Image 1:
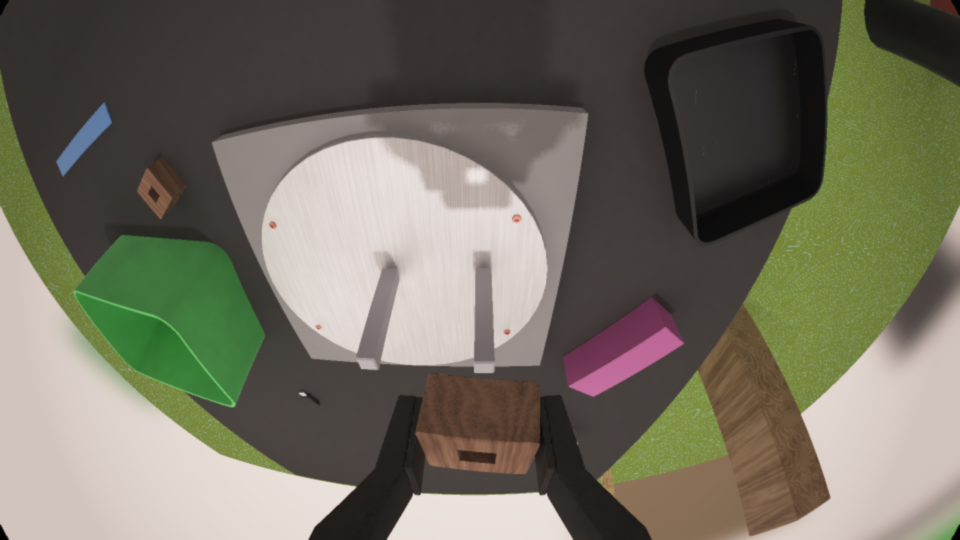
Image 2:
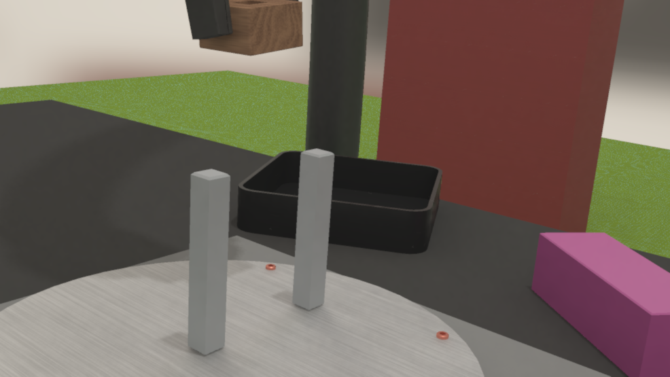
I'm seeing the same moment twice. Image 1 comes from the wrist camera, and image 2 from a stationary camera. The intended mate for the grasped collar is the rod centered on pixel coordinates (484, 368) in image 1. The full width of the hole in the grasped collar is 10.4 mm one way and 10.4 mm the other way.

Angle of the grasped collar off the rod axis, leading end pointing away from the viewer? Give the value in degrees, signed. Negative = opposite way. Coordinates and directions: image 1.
0.4

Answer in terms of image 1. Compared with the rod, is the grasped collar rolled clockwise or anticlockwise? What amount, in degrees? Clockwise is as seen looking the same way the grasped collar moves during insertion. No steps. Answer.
0.0°

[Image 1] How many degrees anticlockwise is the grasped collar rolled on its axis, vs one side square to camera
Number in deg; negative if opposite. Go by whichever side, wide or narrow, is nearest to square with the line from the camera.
2.3

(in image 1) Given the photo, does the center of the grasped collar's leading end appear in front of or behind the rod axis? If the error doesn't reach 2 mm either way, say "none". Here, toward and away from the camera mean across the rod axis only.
in front

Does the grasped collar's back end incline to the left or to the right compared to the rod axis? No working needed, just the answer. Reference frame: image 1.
left
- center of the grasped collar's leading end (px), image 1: (483, 402)
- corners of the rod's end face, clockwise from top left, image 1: (475, 364), (493, 364), (492, 372), (475, 373)
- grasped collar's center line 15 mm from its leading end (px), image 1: (478, 448)
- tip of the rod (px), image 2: (317, 151)
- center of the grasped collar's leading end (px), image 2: (251, 46)
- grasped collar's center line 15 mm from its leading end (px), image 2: (250, 9)
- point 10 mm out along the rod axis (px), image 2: (319, 126)
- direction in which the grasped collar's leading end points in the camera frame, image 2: [0.00, 0.94, 0.34]
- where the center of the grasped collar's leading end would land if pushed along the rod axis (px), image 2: (248, 134)
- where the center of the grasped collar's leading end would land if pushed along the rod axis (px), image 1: (482, 313)
